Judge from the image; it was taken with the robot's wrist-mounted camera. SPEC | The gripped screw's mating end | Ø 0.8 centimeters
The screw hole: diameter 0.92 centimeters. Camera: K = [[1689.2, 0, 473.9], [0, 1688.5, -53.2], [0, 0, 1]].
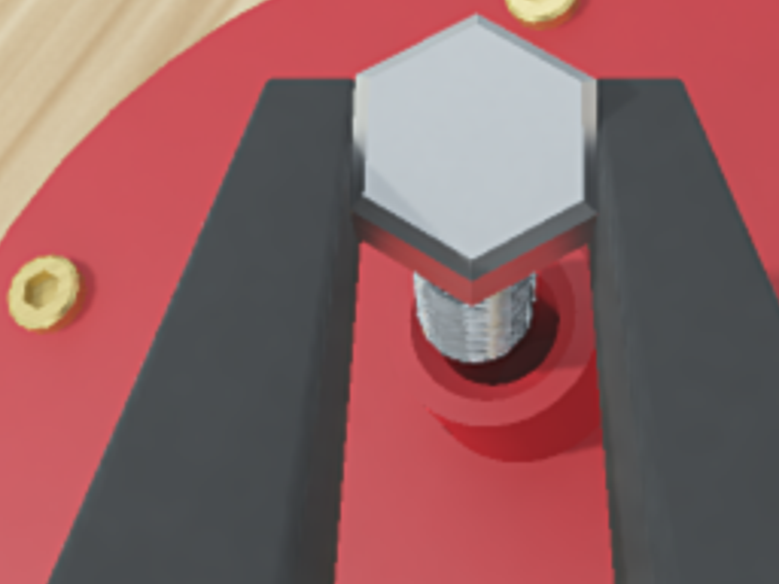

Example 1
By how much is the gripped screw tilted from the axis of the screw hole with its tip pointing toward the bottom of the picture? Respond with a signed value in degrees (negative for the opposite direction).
-5

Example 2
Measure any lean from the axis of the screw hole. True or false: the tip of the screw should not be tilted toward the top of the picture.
True

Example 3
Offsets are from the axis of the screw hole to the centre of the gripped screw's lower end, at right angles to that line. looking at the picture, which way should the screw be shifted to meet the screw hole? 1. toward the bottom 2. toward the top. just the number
2

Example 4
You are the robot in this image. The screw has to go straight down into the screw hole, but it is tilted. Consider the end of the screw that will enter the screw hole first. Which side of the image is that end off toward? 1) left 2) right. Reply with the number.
1

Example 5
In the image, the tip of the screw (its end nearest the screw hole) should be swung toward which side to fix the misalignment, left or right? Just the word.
right
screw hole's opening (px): (492, 315)
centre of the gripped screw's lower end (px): (474, 306)
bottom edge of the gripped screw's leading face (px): (474, 362)
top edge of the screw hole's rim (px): (491, 254)
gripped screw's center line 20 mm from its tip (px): (474, 221)
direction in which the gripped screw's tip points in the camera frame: [0.00, 0.44, 0.90]
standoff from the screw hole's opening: 0.0049 m
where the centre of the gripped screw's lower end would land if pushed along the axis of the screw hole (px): (491, 328)
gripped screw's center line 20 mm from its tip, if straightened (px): (391, 197)
